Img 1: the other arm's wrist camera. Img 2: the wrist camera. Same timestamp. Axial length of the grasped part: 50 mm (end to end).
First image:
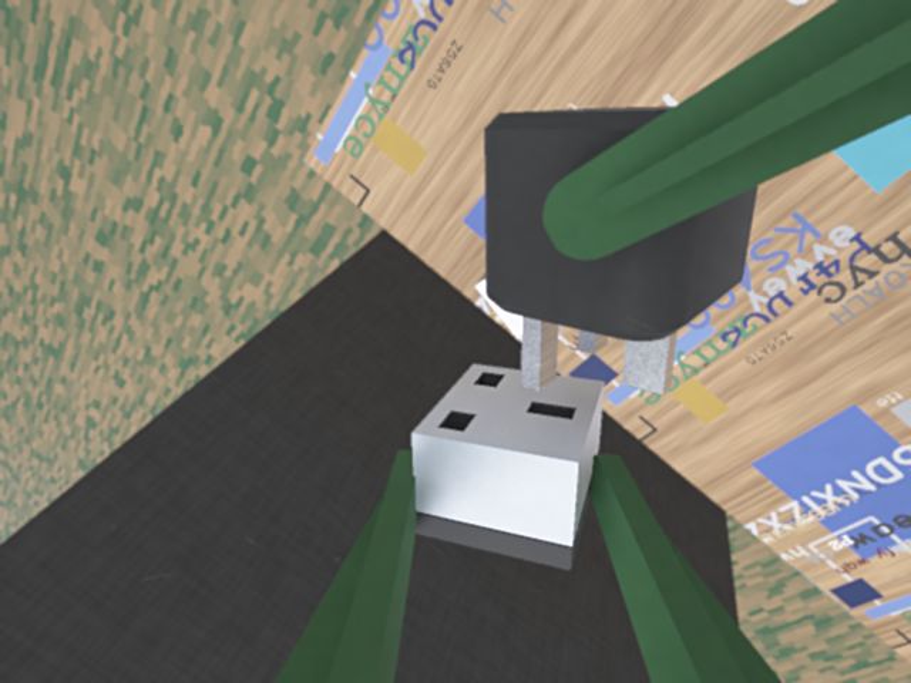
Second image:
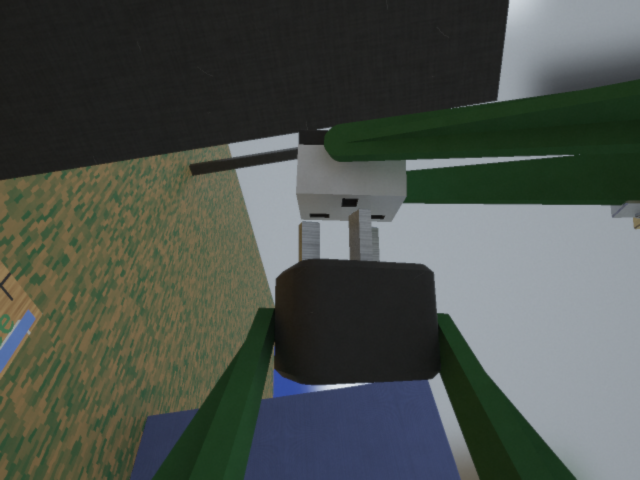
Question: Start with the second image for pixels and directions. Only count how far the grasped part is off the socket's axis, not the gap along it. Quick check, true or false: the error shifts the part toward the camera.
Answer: True
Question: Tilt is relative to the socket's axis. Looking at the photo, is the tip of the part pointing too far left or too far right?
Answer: It's pointing too far left.
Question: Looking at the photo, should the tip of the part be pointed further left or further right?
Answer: It should be pointed further right.
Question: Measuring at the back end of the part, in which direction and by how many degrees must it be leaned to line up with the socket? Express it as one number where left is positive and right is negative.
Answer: +2°
